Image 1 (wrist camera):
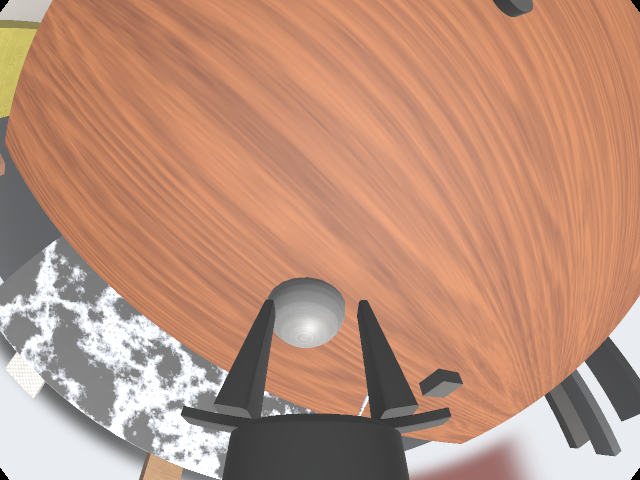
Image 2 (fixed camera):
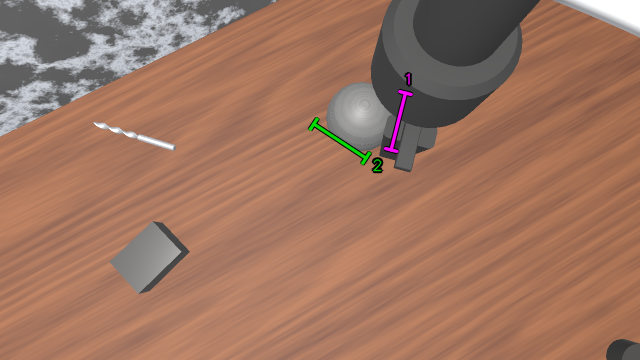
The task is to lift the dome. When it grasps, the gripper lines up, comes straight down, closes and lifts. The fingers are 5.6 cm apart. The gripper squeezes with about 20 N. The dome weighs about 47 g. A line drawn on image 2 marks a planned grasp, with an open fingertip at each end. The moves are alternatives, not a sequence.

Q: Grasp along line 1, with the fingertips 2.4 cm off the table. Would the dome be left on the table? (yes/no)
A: yes

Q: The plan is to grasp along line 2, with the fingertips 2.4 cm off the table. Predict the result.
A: The fingers miss it, and close on air.

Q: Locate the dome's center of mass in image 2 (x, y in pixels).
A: (362, 113)
